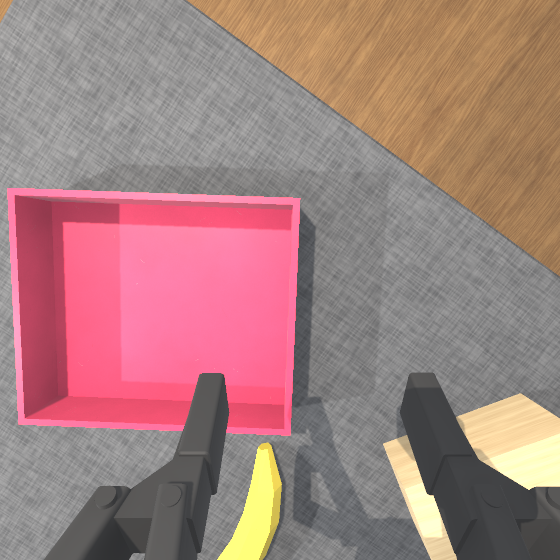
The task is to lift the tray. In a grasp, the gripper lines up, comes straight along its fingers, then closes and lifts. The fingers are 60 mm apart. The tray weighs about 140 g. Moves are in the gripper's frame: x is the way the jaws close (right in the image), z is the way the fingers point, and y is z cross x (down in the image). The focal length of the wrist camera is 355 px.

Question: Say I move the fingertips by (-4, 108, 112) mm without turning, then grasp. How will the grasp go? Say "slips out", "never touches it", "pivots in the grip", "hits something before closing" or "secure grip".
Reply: hits something before closing
